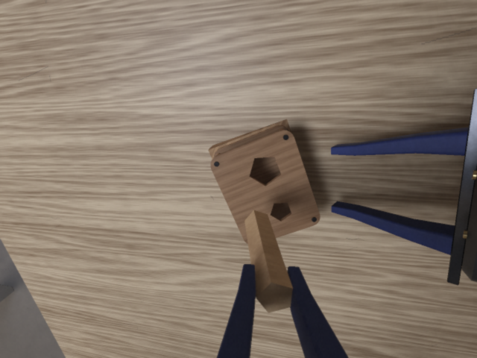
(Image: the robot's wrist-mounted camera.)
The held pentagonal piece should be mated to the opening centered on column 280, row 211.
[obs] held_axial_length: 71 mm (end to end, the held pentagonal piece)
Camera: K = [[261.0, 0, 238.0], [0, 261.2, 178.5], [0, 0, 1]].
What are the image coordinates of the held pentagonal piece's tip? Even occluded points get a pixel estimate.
x=257, y=220
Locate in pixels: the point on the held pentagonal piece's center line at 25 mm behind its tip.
x=261, y=240
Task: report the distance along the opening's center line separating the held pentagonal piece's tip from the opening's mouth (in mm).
25.4
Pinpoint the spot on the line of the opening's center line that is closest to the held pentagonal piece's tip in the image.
x=285, y=228
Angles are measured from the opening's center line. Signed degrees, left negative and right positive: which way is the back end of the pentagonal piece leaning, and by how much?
+4°
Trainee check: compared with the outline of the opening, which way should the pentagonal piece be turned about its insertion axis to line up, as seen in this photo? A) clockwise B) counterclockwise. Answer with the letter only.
B
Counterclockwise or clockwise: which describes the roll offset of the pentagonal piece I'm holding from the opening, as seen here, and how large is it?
Clockwise, 24°.
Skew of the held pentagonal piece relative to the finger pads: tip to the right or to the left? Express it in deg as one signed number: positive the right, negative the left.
-5
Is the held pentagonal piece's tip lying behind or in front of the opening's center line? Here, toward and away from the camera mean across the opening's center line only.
in front
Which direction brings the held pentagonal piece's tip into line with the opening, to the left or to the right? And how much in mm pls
18.4 mm right
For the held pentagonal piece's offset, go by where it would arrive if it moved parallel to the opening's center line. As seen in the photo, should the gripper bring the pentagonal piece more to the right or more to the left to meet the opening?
It should bring it more to the right.
